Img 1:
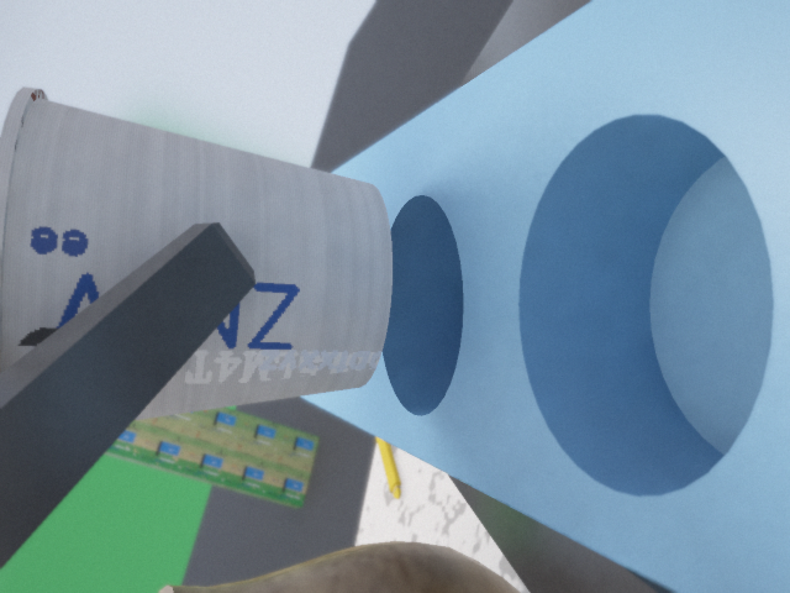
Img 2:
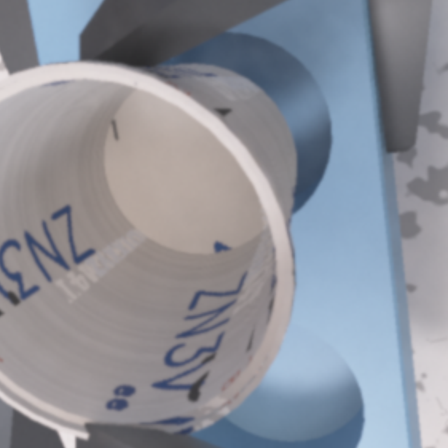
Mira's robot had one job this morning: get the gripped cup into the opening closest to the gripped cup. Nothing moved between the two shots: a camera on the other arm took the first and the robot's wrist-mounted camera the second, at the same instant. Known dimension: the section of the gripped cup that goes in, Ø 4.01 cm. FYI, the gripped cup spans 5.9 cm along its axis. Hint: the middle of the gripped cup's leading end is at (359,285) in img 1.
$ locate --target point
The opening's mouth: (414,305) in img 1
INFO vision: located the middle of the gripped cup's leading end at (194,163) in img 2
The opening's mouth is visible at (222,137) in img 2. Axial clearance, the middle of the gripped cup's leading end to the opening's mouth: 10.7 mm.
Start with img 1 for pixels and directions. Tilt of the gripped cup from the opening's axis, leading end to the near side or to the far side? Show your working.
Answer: If it were straight, the gripped cup would be seen about 72° from end-on
It's seen about 74° from end-on
Its rear end leans 74 - 72 = 2° to the far side, so its leading end points to the near side
Answer: Near side

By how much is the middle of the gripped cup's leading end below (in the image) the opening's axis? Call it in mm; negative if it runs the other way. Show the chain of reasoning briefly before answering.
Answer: Leading end at (359,285), opening at (414,305)
Gap along the axis ≈ 10.7 mm
Pushed straight in, it lands at (410,286)
Its miss has a component of 18.9 px toward the top of the picture
Scale that way ≈ 4.98 px/mm
Offset = 18.9 / 4.98 = 3.8 mm
Answer: -3.8

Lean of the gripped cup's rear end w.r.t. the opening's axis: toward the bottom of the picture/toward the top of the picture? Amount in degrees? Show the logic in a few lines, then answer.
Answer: Leading end at (359,285)
50 mm back along its center line: (83,270)
If it were straight, that would be at (82,280)
The difference has a component of 10.0 px toward the top of the picture
At about 5.78 px/mm, that's 10.0 / 5.78 = 1.7 mm
Its rear end leans asin(1.7 / 50) = 2° that way, so its leading end points toward the bottom of the picture
Answer: Up, 2 degrees

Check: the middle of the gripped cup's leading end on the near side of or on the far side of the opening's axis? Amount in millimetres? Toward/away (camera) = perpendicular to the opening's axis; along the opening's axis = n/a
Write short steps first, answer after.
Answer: Img 1: leading end at (359,285), opening at (414,305)
Img 2: leading end at (194,163), opening at (222,137)
Let g be the gap along the axis, d the offset away from img 1's camera, and s the offset downward in img 1
s ≈ -3.8 mm
In img 1 it looks 10.9 mm out along the axis: 0.92 g + 0.38 d + 0.01 s = 10.9
In img 2 it looks 0.0 mm across the axis (down is positive): 0.8 d + 0.59 s = 0.0
Solving: g = 10.7 mm, d = 2.8 mm
Answer: Far side, 2.8 mm
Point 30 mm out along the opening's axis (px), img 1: (264,303)
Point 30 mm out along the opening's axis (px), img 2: (187,170)
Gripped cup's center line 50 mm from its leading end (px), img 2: (107,244)
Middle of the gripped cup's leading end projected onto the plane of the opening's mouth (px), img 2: (206,152)

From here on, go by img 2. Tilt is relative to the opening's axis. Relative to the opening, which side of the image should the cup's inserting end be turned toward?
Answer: Left

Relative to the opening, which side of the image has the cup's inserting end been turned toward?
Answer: Right
